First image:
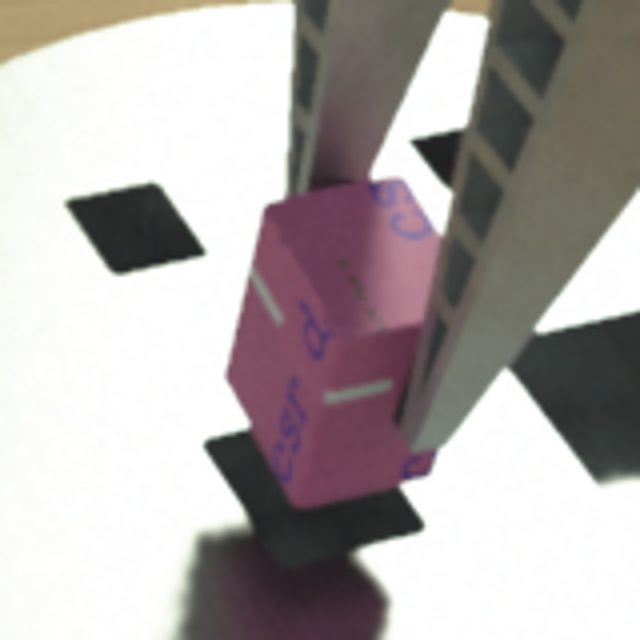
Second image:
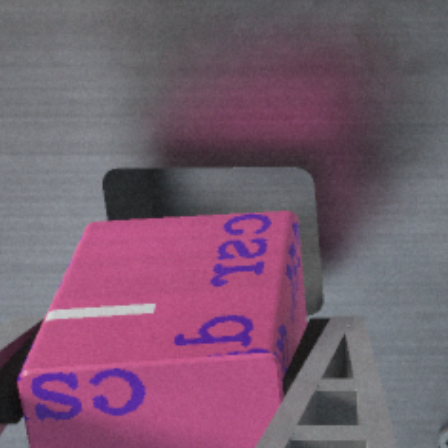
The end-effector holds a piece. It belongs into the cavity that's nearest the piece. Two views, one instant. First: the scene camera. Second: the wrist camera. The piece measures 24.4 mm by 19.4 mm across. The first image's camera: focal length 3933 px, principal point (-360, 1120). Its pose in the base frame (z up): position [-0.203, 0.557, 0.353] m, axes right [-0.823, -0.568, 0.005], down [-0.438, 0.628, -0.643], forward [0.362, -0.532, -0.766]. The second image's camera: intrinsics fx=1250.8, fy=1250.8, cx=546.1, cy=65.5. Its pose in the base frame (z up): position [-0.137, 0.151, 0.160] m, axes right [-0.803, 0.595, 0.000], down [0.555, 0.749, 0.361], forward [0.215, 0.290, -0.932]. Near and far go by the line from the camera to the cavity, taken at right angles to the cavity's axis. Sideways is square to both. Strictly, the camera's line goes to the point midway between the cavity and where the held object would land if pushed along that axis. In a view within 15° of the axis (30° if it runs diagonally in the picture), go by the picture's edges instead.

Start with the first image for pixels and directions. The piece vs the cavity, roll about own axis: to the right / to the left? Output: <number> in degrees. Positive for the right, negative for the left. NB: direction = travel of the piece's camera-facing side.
-0.4

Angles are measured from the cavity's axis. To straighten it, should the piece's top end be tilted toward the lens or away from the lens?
Away from the lens, 6.1 degrees.

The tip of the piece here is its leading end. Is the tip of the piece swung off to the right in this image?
No.

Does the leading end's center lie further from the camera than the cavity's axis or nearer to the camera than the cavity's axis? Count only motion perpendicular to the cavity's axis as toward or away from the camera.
nearer

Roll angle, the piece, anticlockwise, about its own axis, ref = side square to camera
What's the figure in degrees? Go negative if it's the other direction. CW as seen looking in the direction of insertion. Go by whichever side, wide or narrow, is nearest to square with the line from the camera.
35.0

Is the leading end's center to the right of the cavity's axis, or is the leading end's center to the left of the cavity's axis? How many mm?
right, 0.4 mm

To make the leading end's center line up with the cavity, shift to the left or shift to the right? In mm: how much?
left, 0.4 mm

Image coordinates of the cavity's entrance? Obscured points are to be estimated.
(313, 485)

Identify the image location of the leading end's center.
(326, 426)

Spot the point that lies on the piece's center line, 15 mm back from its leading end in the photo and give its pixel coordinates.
(349, 341)

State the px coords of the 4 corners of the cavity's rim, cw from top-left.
(194, 438), (343, 404), (435, 532), (281, 569)

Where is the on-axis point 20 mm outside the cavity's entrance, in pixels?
(335, 361)

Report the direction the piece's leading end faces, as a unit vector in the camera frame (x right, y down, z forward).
[-0.04, 0.55, 0.84]

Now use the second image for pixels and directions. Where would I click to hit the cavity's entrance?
(215, 243)

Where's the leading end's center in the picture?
(200, 286)

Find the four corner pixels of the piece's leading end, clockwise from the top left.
(83, 220), (298, 208), (309, 348), (105, 362)

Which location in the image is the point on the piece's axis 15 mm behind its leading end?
(181, 359)

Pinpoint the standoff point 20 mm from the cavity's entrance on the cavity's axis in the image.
(171, 332)

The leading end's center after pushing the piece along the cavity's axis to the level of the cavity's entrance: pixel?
(221, 244)

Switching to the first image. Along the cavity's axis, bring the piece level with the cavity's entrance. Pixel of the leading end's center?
(315, 488)
